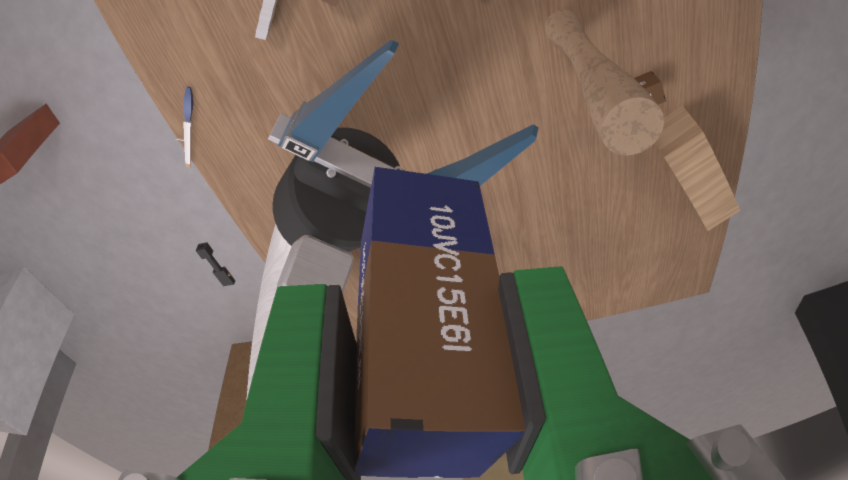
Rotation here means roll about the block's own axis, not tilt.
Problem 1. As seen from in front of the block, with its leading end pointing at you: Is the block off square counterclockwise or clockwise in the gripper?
counterclockwise
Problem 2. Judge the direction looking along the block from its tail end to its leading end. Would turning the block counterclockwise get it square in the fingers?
yes
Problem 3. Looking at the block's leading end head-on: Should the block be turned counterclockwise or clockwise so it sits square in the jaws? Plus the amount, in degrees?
clockwise, 15°
